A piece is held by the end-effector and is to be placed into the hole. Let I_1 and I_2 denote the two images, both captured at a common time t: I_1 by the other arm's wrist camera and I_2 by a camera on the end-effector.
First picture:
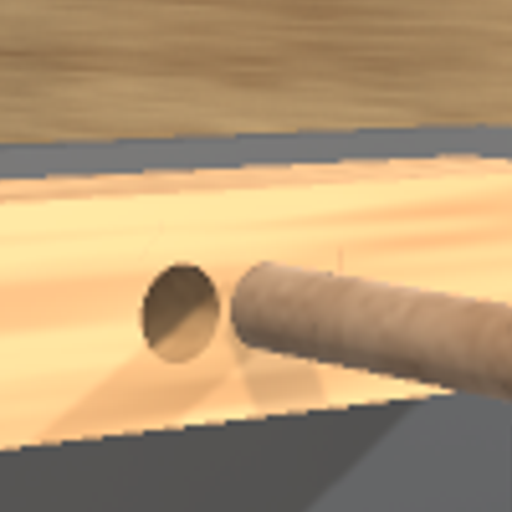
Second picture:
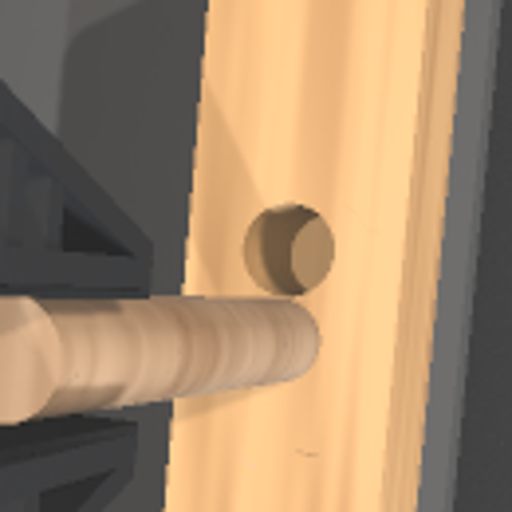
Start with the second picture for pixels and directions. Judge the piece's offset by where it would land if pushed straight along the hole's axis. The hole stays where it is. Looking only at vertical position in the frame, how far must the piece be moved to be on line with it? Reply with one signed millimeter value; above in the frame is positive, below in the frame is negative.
+8 mm

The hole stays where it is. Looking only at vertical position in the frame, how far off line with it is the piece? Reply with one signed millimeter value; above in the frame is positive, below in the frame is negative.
-8 mm

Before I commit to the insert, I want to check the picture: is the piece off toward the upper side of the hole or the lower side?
It's off toward the lower side in the picture.
